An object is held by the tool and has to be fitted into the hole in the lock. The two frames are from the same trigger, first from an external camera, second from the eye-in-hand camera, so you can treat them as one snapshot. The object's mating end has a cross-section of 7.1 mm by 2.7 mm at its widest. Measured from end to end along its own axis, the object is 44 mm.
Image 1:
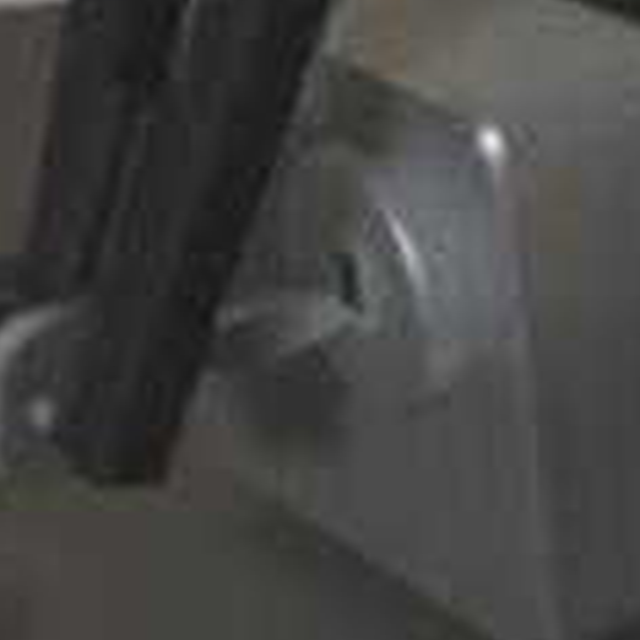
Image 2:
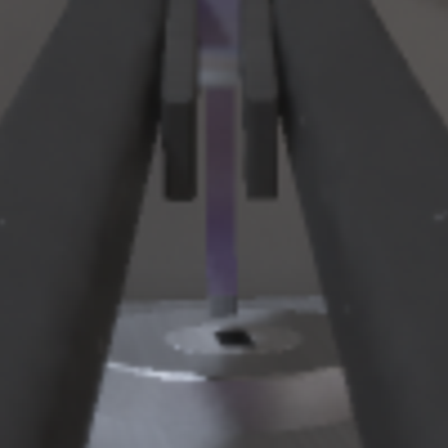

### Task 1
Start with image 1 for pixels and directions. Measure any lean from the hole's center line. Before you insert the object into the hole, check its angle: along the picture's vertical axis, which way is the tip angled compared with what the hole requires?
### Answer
Down

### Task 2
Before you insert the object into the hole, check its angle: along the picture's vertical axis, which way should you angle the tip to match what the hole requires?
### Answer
Up

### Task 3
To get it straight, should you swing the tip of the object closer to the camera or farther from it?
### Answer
closer

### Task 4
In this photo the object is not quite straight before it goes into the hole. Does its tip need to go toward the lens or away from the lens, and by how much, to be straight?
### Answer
Toward the lens, 3°

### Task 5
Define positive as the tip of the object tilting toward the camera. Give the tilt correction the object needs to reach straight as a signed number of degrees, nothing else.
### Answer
3

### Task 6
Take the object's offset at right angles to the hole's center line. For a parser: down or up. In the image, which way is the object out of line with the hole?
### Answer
down

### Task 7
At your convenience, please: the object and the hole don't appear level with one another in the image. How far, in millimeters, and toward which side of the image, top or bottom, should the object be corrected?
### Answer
Toward the top, 2.7 mm

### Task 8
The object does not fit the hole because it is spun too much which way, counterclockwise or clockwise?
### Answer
clockwise

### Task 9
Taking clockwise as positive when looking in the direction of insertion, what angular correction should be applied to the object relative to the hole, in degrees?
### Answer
-8°

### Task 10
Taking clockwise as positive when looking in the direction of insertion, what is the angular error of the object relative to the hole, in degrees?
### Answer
8°
